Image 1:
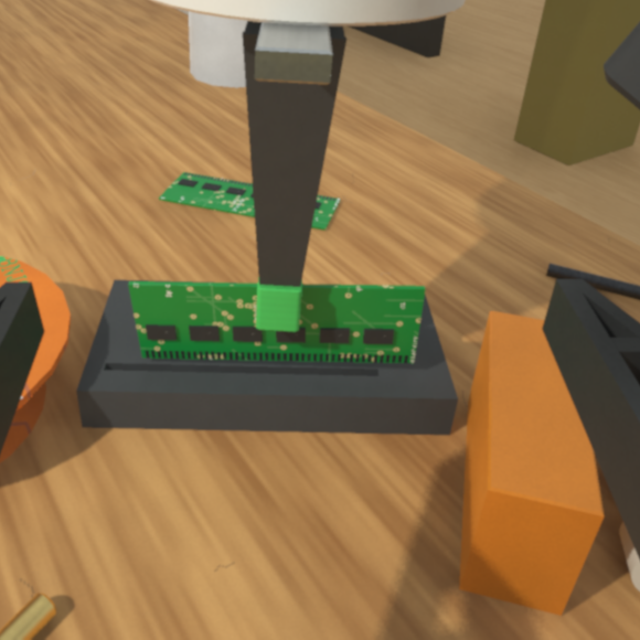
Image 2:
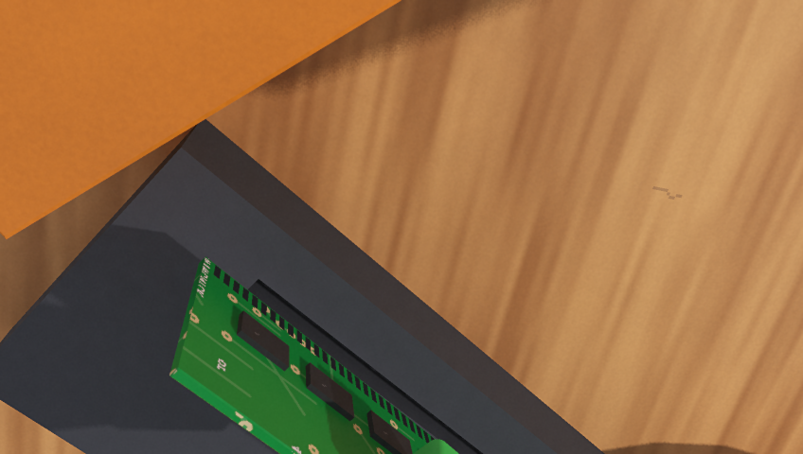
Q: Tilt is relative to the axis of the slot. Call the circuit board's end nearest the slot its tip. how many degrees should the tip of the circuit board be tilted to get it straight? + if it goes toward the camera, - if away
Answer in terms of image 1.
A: +6°
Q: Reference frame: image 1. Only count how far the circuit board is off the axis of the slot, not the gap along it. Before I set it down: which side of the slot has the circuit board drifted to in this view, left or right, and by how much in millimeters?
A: Right, 11.7 millimeters
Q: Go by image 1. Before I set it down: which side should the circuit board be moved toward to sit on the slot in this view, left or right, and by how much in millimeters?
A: Left, 11.7 millimeters
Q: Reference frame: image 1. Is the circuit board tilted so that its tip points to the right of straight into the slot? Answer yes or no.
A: yes
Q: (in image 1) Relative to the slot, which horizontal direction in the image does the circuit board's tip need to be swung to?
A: Left
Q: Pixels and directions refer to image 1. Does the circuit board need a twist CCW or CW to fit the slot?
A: It needs a 2° twist CCW.
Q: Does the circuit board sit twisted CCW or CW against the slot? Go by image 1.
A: It sits twisted 2° CW.
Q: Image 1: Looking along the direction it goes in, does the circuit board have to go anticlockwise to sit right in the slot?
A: Yes
